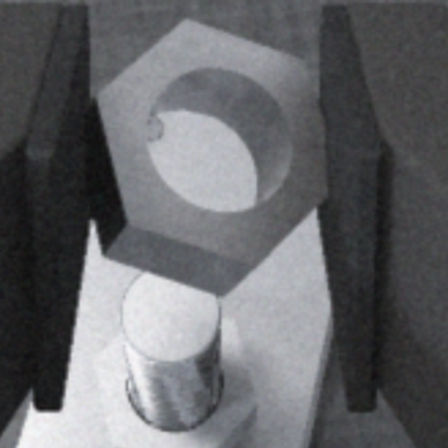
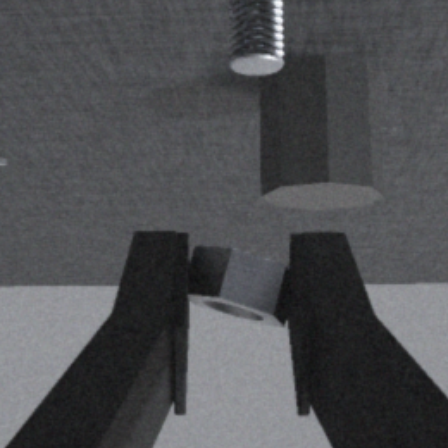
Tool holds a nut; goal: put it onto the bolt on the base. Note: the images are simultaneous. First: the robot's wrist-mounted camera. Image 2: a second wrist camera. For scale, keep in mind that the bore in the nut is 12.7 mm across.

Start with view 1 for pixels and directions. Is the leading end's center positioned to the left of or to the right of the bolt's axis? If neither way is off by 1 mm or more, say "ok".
right
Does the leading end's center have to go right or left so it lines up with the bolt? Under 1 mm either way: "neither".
left
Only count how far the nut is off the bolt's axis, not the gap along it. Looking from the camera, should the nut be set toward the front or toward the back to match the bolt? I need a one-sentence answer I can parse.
It should be set toward the back.
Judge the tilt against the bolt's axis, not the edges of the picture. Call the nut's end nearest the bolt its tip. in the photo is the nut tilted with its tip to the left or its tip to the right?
left
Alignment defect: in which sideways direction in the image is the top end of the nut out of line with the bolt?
Right
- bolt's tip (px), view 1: (170, 312)
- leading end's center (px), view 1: (189, 177)
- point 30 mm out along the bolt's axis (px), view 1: (164, 219)
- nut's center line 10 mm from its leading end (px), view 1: (219, 138)
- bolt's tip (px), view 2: (256, 66)
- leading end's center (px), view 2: (246, 262)
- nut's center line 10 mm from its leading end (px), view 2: (233, 309)
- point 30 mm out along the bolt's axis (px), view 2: (257, 202)
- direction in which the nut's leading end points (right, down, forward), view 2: [0.28, -0.91, 0.31]
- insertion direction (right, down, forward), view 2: [0.01, -0.96, 0.29]
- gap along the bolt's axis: 42.6 mm
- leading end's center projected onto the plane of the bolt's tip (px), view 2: (245, 65)
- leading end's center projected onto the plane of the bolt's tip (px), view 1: (192, 318)
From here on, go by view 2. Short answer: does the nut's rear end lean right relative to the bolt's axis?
no
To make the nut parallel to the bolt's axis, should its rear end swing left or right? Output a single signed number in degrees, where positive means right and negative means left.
15.2
